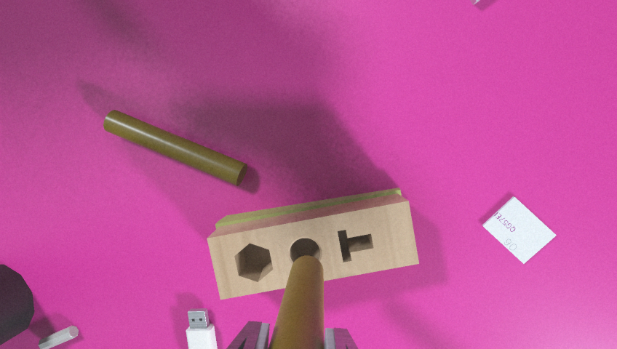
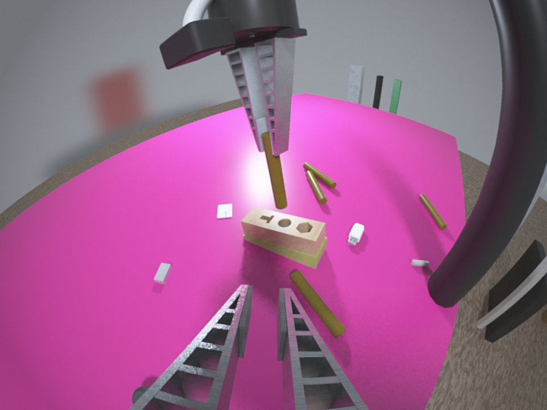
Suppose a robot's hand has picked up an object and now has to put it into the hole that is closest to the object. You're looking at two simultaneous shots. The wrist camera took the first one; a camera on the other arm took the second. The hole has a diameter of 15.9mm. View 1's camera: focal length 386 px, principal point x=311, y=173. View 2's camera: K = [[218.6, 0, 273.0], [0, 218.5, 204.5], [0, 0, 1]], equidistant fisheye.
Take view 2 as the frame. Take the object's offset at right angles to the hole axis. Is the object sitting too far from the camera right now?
Yes

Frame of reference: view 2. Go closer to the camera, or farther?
Closer.

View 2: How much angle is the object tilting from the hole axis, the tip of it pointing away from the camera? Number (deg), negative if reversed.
4

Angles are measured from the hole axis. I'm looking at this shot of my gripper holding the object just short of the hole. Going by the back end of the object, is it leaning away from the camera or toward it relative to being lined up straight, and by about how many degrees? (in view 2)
Toward the camera, 4°

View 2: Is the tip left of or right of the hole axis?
left

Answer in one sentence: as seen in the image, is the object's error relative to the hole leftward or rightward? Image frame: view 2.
Its error is leftward.

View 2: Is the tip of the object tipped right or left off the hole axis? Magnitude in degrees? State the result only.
right, 1°

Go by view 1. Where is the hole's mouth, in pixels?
x=304, y=253

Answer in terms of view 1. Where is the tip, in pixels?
x=307, y=271

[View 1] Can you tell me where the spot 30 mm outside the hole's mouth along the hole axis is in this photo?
x=303, y=274

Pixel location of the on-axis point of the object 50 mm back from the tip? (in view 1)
x=301, y=316

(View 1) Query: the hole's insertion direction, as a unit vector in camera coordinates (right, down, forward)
[0.00, -0.10, 1.00]

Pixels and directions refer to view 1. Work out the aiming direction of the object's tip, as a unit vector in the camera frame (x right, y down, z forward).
[0.03, -0.04, 1.00]

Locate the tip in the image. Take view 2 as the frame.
x=281, y=205

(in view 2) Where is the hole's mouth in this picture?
x=284, y=222

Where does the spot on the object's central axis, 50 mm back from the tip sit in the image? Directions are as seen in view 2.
x=275, y=169

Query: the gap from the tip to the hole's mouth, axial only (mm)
26.0 mm

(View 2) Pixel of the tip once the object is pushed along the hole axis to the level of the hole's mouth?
x=283, y=222

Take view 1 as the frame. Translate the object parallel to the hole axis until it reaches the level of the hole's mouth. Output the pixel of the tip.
x=307, y=254
